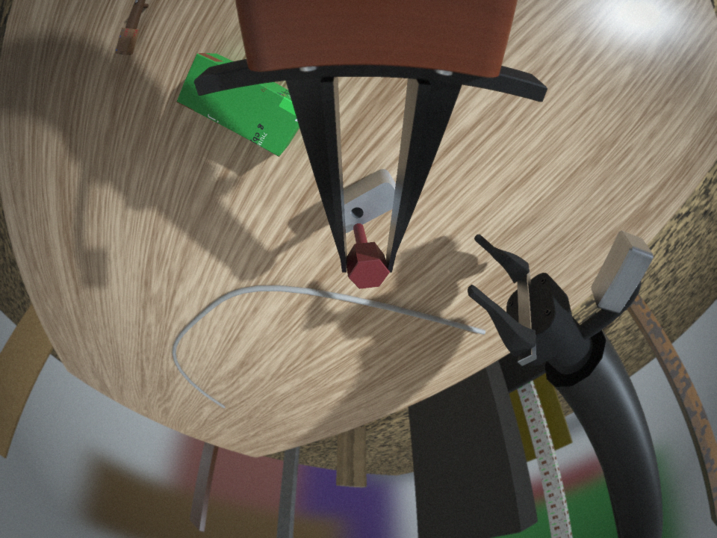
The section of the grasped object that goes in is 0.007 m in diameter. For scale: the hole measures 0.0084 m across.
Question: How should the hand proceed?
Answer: Swing the grasped object's tail end 7.0 deg to the left, pivoting on its tip. Move the grasped object 1 mm to the left and 9 mm toward the viewer. Then slide it straight in.
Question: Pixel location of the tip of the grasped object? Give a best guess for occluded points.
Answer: (358, 227)
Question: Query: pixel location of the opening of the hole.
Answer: (357, 212)
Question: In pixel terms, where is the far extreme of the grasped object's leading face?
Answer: (358, 231)
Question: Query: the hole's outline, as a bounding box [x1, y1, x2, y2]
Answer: [350, 207, 363, 218]
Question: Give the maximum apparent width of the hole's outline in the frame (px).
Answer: 13 px
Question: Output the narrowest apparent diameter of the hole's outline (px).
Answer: 11 px
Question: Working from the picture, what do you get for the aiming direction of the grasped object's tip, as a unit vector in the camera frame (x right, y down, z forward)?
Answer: [-0.12, -0.64, 0.75]
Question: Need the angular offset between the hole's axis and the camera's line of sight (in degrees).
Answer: 28.7 deg
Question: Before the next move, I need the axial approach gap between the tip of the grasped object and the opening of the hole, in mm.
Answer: 3 mm
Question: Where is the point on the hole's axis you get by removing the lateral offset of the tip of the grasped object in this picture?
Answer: (357, 215)
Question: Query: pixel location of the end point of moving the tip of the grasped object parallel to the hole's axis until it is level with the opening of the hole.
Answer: (358, 225)
